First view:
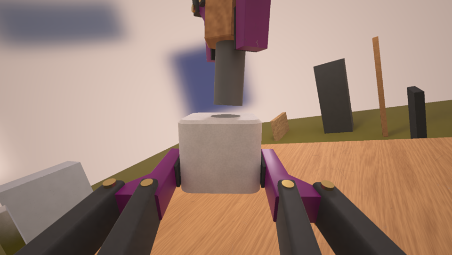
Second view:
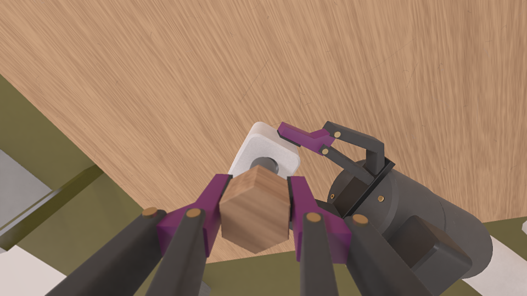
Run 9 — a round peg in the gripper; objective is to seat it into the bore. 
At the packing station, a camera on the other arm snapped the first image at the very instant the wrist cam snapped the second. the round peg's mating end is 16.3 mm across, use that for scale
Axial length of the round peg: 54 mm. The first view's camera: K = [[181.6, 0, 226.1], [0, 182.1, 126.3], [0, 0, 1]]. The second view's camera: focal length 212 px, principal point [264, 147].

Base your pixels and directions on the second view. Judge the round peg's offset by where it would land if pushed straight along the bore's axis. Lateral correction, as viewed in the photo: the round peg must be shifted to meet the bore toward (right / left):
Right

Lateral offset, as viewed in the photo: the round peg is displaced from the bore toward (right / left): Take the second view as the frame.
Left

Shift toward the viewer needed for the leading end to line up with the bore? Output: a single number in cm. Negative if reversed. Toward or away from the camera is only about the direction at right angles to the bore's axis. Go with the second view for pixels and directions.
-0.2

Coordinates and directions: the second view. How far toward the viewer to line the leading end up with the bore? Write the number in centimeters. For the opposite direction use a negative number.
-0.2

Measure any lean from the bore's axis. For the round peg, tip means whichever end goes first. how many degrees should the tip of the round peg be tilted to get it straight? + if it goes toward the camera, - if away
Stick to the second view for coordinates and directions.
+4°

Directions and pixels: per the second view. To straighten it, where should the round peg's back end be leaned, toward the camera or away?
It should be leaned away from the camera.
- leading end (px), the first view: [227, 105]
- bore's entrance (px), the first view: [225, 115]
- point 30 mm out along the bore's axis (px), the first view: [225, 58]
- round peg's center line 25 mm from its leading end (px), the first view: [230, 58]
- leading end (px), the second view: [263, 169]
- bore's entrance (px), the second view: [266, 168]
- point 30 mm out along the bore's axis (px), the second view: [263, 193]
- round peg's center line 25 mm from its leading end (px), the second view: [260, 187]
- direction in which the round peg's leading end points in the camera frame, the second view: [0.05, -0.27, 0.96]
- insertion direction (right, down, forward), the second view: [0.05, -0.33, 0.94]
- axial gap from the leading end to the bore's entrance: 0.6 cm
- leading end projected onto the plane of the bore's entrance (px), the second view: [263, 165]
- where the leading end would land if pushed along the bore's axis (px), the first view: [228, 115]

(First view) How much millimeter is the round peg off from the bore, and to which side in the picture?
1 mm to the right

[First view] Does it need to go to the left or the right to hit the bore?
left

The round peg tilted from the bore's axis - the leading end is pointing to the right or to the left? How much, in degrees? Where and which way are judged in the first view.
left, 3 deg

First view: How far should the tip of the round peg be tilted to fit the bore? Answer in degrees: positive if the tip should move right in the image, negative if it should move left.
+3°
